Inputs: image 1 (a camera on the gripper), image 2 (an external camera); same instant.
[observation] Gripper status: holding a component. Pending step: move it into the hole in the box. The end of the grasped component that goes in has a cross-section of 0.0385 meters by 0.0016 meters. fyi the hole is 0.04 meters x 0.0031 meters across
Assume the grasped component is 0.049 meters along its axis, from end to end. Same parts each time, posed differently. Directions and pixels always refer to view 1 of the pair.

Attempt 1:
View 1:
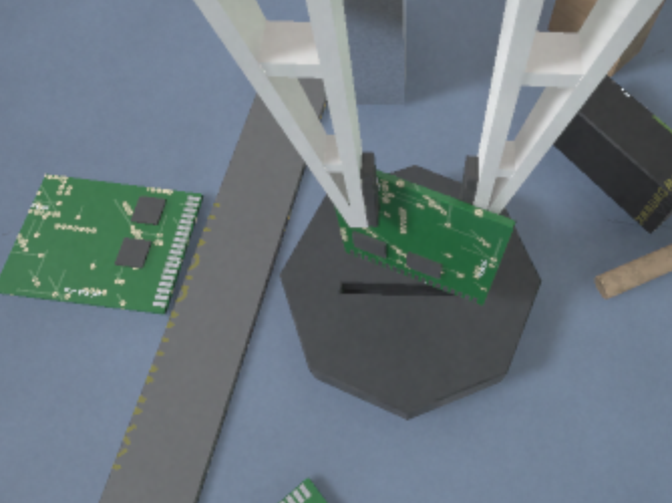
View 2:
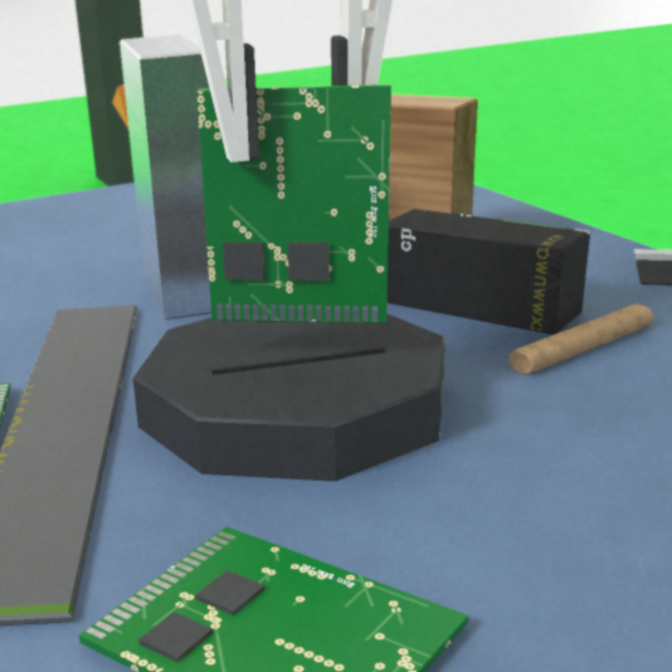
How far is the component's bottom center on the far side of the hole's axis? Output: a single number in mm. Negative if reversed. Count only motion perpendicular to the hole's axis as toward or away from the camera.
0.3
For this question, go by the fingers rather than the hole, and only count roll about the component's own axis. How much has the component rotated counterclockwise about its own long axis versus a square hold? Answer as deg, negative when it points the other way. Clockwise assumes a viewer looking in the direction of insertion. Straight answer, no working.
-21
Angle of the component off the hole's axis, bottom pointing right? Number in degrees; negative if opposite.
0
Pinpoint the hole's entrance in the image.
[414, 289]

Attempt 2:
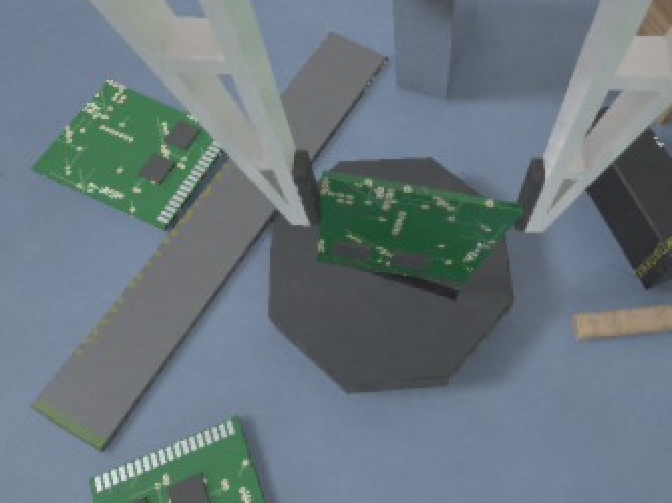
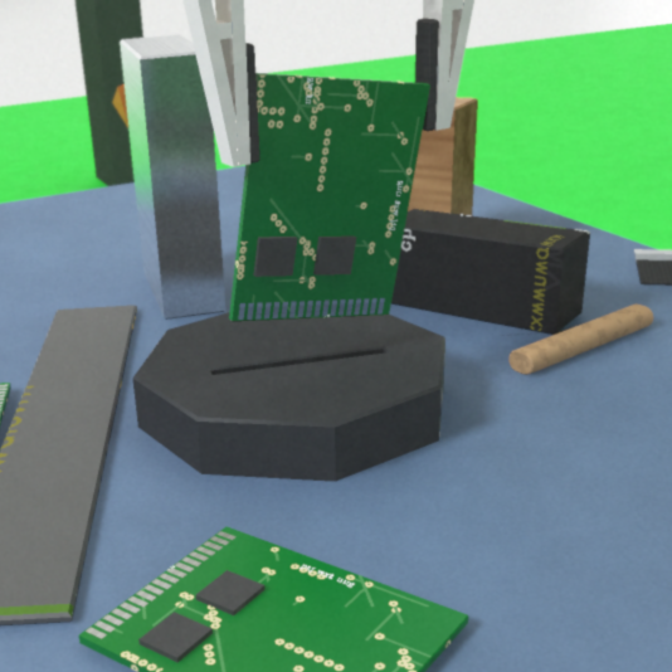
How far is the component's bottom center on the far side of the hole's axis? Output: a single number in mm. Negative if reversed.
-3.7
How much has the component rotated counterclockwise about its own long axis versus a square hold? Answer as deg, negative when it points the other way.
-4
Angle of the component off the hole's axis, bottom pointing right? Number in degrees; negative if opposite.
-9
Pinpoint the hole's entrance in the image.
[388, 272]

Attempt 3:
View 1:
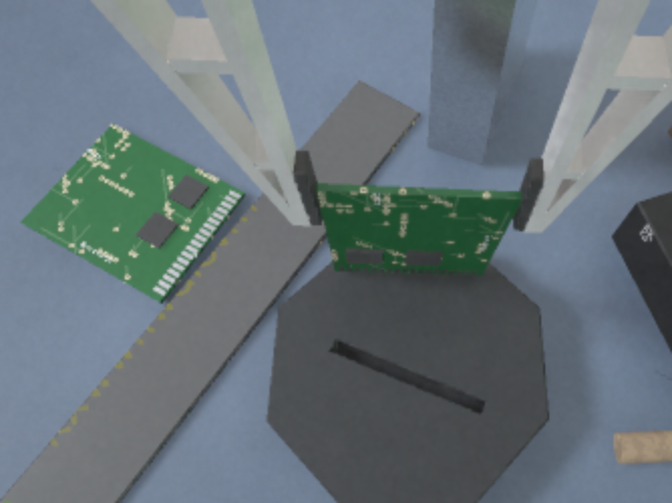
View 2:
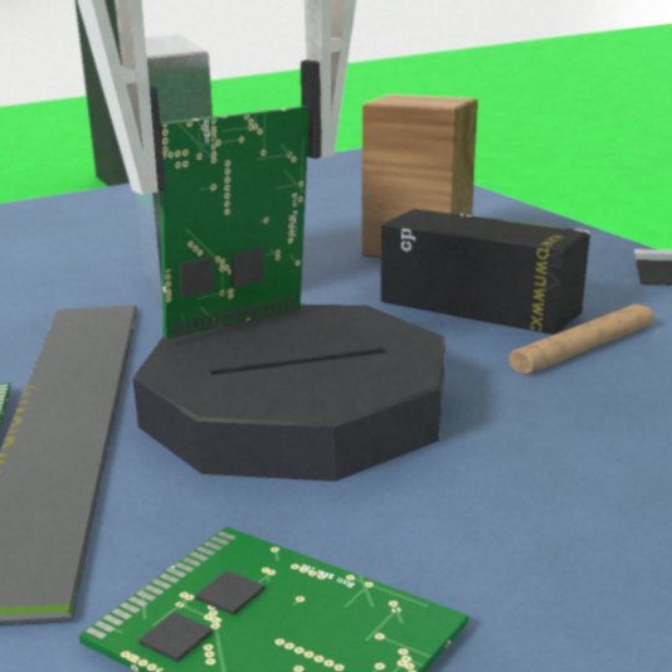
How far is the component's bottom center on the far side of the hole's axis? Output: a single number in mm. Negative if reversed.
27.1
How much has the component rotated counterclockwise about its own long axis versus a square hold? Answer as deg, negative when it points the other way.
1
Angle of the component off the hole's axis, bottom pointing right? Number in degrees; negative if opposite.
-3
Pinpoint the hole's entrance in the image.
[407, 375]
